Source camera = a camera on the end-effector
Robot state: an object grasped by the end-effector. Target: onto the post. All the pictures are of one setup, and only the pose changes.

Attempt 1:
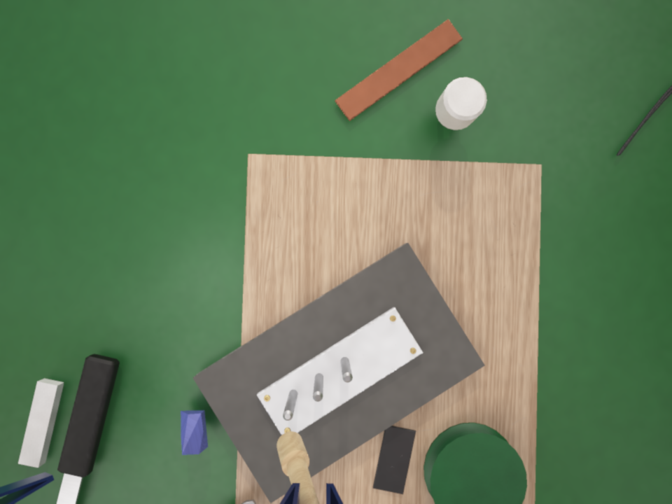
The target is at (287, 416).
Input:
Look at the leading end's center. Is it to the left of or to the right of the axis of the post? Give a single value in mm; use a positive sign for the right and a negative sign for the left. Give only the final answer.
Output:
5
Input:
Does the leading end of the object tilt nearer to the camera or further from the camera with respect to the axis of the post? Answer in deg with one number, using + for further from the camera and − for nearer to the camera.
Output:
-1

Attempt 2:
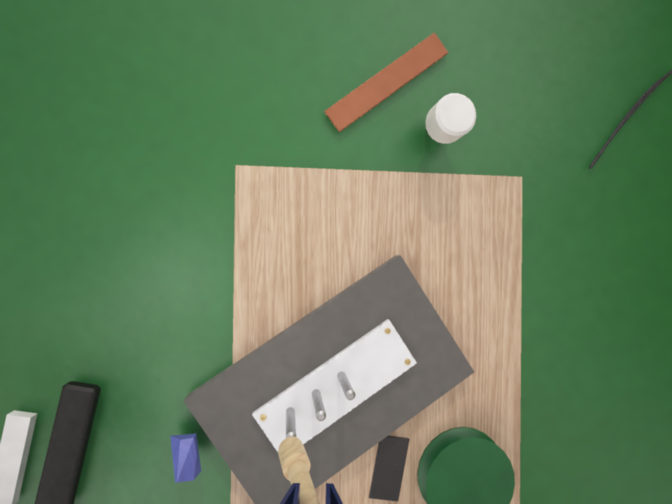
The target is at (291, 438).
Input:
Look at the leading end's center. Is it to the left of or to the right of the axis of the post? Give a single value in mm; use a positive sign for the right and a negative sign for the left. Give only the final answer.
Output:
0
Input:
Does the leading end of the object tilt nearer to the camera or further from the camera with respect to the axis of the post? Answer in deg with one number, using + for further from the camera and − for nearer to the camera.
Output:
0

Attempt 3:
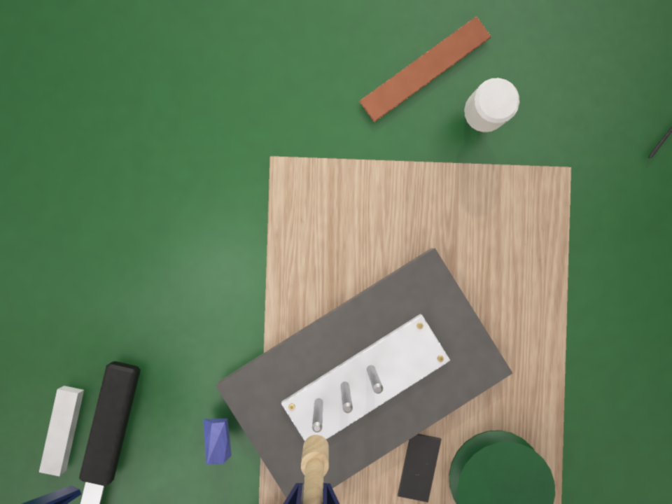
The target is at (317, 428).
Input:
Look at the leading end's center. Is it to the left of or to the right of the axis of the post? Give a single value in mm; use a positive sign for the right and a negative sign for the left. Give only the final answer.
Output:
0
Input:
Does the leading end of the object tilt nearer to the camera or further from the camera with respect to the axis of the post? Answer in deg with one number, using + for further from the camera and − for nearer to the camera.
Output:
0

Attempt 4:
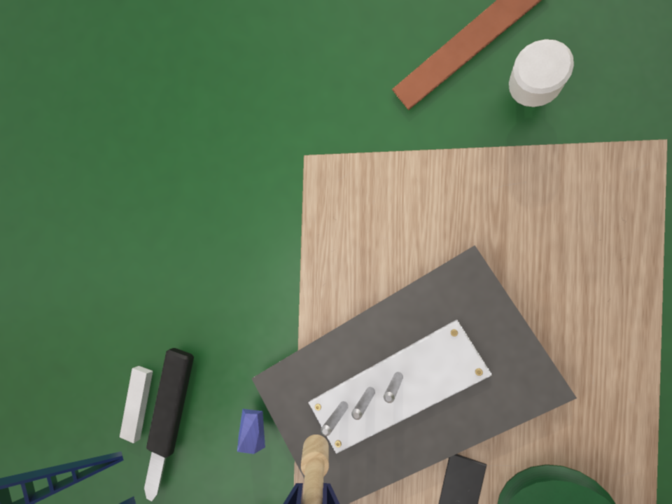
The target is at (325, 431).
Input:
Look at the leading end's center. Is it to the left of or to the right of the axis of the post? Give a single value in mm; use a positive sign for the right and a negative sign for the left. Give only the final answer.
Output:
0
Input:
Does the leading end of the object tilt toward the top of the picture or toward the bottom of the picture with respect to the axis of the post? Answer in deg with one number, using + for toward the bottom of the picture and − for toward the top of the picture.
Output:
0

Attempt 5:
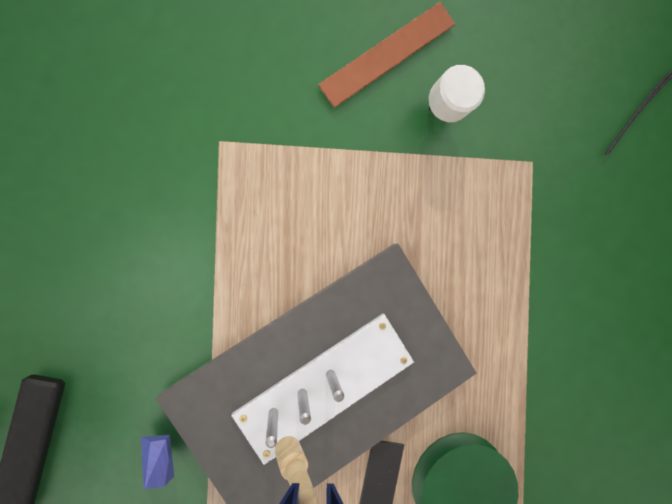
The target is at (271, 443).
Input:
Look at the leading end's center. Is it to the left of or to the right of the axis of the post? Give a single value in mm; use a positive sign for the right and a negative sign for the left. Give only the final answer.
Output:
9

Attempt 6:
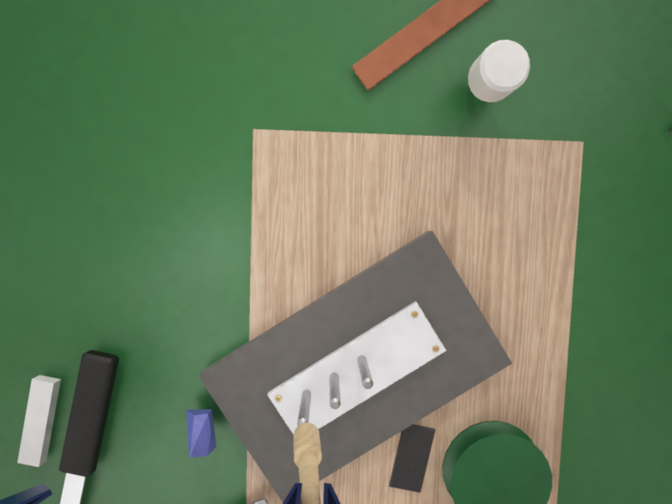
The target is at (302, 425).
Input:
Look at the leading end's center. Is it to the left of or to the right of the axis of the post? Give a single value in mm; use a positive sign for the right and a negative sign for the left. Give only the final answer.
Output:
3
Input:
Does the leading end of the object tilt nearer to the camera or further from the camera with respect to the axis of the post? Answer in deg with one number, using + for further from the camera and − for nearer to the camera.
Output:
-4
